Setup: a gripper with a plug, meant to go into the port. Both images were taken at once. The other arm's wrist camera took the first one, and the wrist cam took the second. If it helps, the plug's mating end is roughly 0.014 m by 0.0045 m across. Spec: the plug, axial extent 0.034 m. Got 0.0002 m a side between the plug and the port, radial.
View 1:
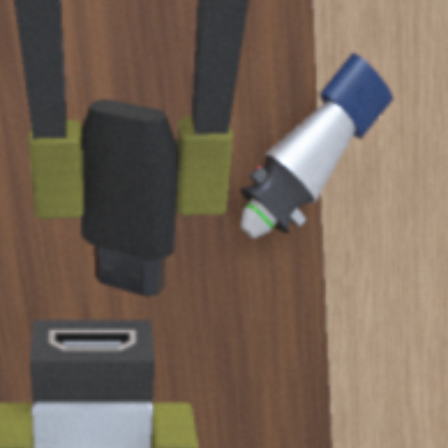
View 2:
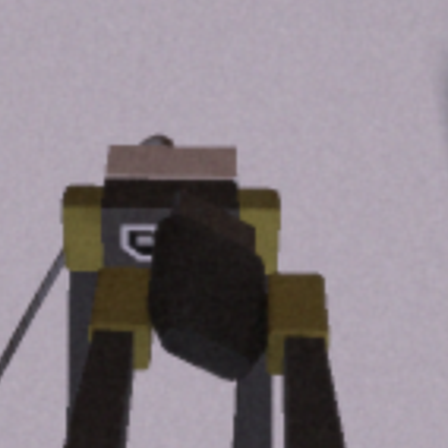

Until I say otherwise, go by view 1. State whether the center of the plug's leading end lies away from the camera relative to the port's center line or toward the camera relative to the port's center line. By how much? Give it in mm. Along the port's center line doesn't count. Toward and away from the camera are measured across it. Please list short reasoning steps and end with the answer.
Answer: View 1: tip at (127, 285), port at (92, 340)
View 2: tip at (211, 216), port at (169, 243)
Let g be the gap along the axis, d the offset away from view 1's camera, and s the offset to the right in view 1
s ≈ 6.5 mm
In view 1 it looks 10.6 mm out along the axis: 0.83 g + 0.56 d - 0.01 s = 10.6
In view 2 it looks -4.6 mm out along the axis: 0.54 g - 0.84 d = -4.6
Solving: g = 6.4 mm, d = 9.6 mm
Answer: Away, 9.6 mm
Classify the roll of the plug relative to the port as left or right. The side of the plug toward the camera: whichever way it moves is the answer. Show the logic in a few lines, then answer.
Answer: Across its tip, its midline runs from (95, 275) to (159, 294)
Matched to the port, that would run from (91, 285) to (163, 284)
So it's rolled about 30° left
Answer: Left
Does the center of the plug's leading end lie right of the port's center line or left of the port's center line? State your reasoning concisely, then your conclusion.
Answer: Tip at (127, 285), port at (92, 340)
Gap along the axis ≈ 6.4 mm
Pushed straight in, it lands at (126, 313)
Its miss has a component of 33.3 px right
Scale that way ≈ 5.12 px/mm
Offset = 33.3 / 5.12 = 6.5 mm
Answer: Right
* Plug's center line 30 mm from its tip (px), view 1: (127, 133)
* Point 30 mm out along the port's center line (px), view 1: (92, 189)
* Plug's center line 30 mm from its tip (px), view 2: (206, 336)
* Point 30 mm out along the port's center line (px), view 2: (165, 352)
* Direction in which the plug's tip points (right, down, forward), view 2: [0.02, -0.62, 0.78]
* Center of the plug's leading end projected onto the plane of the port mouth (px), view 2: (210, 196)
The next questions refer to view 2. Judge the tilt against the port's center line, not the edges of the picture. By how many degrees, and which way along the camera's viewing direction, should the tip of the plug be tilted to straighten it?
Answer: 3° away from the camera
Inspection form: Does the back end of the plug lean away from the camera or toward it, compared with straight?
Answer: The back end leans 3° away from the camera.
